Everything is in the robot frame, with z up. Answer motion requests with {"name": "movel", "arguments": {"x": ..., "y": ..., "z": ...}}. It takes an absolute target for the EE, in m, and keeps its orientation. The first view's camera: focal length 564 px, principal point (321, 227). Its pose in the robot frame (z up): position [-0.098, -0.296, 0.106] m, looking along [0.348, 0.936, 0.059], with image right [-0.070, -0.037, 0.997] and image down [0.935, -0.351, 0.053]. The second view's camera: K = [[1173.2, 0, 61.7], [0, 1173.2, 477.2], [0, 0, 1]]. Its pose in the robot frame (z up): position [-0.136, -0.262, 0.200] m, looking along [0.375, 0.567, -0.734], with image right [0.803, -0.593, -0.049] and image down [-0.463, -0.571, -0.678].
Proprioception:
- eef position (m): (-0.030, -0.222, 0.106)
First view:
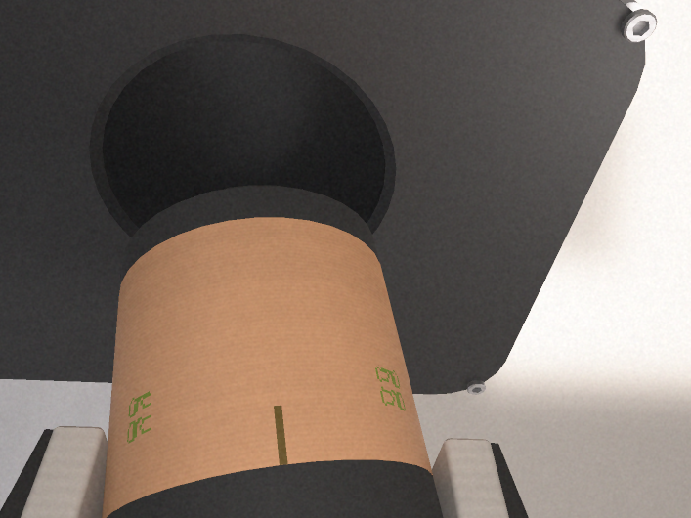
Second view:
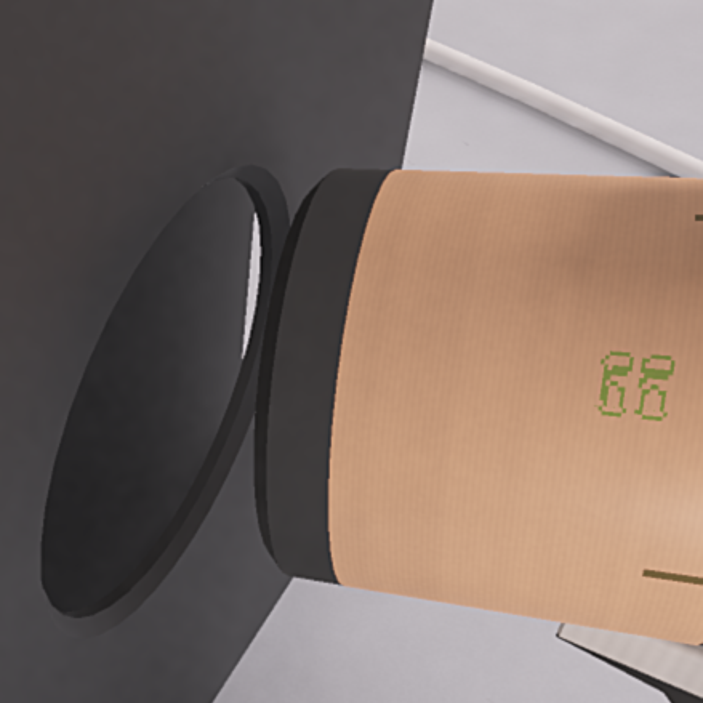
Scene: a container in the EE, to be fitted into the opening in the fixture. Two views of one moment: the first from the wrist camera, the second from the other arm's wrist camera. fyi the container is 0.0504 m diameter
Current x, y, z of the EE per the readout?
(-0.030, -0.222, 0.106)
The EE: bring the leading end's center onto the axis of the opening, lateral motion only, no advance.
{"name": "movel", "arguments": {"x": -0.041, "y": -0.226, "z": 0.104}}
